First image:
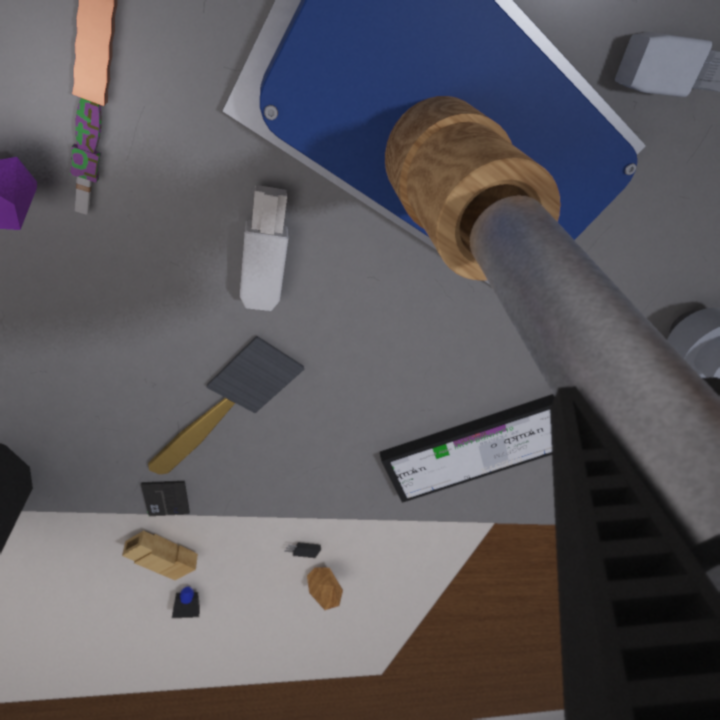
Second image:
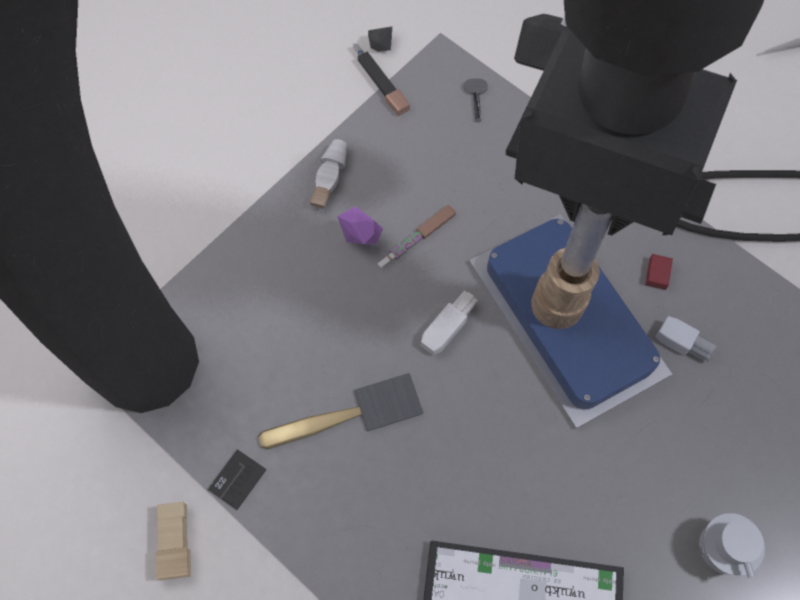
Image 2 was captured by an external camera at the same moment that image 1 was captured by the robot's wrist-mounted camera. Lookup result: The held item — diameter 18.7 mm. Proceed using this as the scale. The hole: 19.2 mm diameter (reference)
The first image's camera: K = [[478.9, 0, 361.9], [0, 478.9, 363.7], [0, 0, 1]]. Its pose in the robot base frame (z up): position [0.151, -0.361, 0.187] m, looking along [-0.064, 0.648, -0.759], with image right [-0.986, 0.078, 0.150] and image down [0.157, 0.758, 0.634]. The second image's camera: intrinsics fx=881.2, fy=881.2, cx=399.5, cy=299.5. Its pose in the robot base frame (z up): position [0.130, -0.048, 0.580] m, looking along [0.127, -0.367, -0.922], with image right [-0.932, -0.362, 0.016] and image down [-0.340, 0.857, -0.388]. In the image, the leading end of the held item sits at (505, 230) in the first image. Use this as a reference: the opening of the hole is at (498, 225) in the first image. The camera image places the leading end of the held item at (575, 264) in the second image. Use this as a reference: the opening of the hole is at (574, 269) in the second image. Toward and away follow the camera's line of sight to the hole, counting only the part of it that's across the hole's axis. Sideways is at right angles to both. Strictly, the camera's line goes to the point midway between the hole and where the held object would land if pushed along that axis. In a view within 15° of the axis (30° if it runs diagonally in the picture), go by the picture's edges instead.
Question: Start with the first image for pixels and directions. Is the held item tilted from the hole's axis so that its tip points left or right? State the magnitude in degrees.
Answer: Right, 3 deg
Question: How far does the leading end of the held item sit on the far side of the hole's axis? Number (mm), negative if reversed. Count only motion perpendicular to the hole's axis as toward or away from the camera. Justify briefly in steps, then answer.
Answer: The first image: tip at (505, 230), hole at (498, 225)
The second image: tip at (575, 264), hole at (574, 269)
Let g be the gap along the axis, d the offset away from the first image's camera, and s the offset to the right in the first image
s ≈ 0.4 mm
In the first image it looks 2.0 mm out along the axis: 0.55 g + 0.83 d = 2.0
In the second image it looks 3.4 mm out along the axis: 0.46 g - 0.61 d + 0.65 s = 3.4
Solving: g = 5.3 mm, d = -1.1 mm
So: -1.1
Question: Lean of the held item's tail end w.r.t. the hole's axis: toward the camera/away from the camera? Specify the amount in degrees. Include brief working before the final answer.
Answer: Tip at (505, 230)
50 mm back along its center line: (610, 373)
If it were straight, that would be at (623, 361)
The difference has a component of 2.5 px away from the camera
At about 3.89 px/mm, that's 2.5 / 3.89 = 0.6 mm
Its tail end leans asin(0.6 / 50) = 1° that way, so its tip points toward the camera
So: Away, 1 deg
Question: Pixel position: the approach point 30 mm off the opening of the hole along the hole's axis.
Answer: (553, 286)
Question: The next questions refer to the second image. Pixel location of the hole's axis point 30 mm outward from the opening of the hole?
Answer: (584, 248)
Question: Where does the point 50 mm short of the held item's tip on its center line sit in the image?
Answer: (589, 229)
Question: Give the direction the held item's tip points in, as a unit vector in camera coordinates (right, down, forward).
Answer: [0.03, 0.36, 0.93]
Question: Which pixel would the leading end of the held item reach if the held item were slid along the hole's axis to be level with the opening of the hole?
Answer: (574, 267)
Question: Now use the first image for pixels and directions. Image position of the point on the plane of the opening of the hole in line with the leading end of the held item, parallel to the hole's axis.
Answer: (497, 221)
